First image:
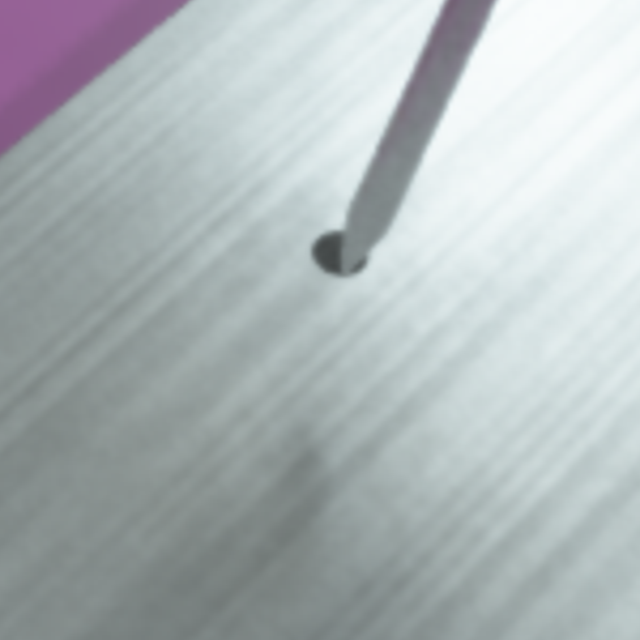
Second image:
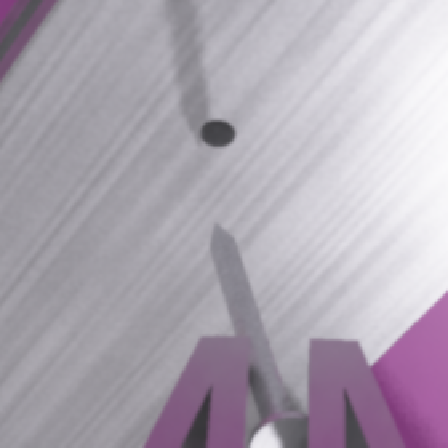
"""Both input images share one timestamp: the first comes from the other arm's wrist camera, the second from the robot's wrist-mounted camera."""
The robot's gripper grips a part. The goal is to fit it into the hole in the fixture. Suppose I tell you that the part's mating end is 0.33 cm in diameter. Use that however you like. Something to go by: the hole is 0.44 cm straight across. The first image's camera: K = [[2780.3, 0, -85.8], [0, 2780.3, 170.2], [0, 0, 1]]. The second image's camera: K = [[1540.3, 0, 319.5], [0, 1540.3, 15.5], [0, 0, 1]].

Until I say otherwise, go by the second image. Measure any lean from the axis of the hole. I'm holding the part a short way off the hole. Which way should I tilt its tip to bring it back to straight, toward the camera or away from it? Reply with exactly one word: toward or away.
toward

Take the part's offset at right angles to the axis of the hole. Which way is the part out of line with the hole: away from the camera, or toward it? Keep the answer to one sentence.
It is out of line away from the camera.

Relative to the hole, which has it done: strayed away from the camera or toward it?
away

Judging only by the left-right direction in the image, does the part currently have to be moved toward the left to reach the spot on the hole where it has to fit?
Yes

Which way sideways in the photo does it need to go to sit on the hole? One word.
left

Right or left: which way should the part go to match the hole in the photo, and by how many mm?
Left, 0.8 mm

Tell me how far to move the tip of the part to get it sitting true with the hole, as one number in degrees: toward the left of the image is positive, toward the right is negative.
-12°

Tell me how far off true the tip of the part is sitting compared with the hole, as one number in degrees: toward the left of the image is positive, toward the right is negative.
12°
